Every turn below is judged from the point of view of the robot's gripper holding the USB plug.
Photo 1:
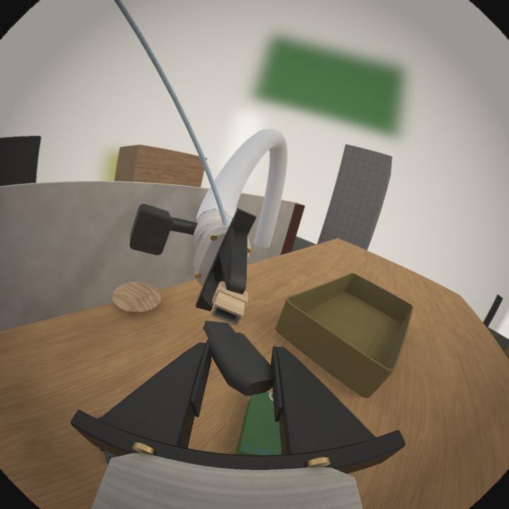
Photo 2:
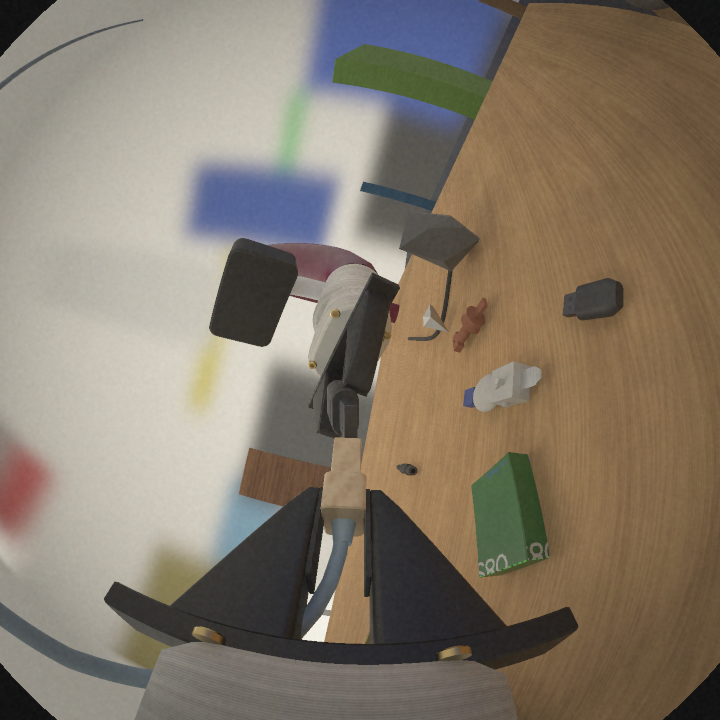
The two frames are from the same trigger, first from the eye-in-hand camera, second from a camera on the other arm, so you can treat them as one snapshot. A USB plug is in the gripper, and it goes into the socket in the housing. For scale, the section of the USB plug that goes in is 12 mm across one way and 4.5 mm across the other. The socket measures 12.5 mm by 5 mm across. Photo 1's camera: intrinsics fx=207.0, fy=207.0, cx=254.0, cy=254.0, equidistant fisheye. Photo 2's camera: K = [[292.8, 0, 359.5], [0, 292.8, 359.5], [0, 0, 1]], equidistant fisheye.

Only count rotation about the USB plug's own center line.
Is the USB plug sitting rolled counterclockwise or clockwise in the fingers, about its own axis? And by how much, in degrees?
Clockwise, 22°
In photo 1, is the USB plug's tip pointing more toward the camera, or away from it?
Away
